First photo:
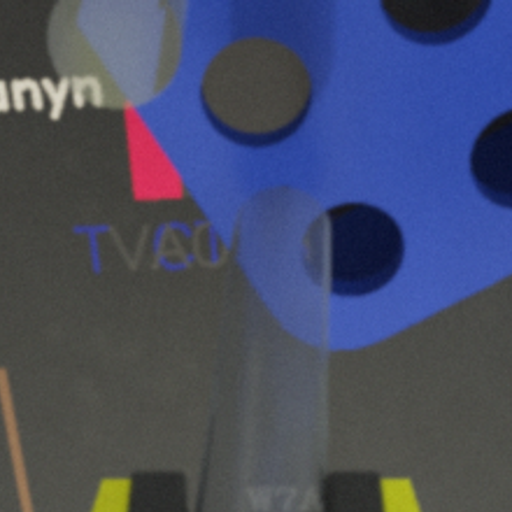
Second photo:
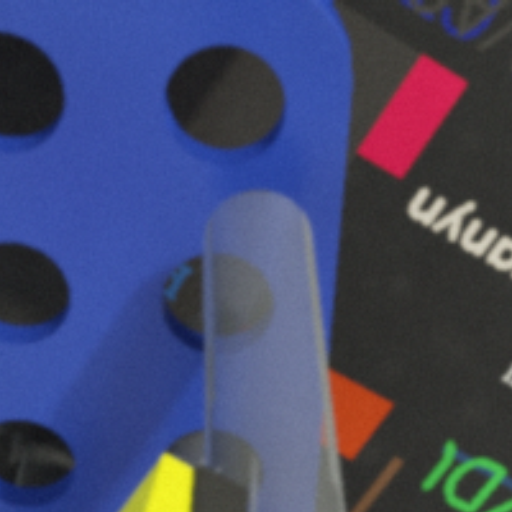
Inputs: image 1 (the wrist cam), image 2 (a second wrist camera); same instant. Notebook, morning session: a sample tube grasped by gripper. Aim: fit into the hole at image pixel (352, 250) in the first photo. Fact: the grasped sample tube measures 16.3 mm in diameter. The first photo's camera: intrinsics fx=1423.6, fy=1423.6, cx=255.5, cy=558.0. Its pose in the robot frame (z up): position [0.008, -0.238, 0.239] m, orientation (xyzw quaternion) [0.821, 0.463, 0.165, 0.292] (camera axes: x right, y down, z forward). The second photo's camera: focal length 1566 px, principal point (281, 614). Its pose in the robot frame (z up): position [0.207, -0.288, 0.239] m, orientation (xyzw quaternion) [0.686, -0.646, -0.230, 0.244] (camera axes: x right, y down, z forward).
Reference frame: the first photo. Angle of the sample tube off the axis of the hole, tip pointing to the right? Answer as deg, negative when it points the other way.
2.7
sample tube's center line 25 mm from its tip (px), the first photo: (276, 303)
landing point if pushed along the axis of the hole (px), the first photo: (280, 198)
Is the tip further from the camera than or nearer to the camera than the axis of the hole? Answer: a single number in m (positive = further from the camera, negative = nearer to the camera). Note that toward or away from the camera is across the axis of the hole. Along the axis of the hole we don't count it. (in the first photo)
-0.0112
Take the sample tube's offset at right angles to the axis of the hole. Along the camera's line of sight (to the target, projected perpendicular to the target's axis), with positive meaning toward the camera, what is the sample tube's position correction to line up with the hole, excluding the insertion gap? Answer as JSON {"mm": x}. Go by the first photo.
{"mm": -11.2}
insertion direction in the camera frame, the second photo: [0.00, -0.63, 0.78]
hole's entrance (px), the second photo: (224, 106)
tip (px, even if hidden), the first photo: (281, 229)
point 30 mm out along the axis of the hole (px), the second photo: (218, 190)
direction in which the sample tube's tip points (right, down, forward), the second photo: [-0.04, -0.65, 0.76]
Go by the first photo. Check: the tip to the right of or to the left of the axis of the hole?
left
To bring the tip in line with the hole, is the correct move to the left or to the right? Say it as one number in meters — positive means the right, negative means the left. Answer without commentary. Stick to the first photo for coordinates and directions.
0.0119
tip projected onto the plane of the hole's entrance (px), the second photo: (258, 203)
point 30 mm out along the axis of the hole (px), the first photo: (362, 336)
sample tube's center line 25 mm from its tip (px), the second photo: (263, 322)
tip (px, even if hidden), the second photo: (257, 237)
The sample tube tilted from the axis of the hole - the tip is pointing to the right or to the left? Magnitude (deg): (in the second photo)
2.4° left
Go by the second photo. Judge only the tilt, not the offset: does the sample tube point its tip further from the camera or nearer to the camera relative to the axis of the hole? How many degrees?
1.3° nearer
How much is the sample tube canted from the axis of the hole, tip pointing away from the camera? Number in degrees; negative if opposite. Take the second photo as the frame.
-1.3
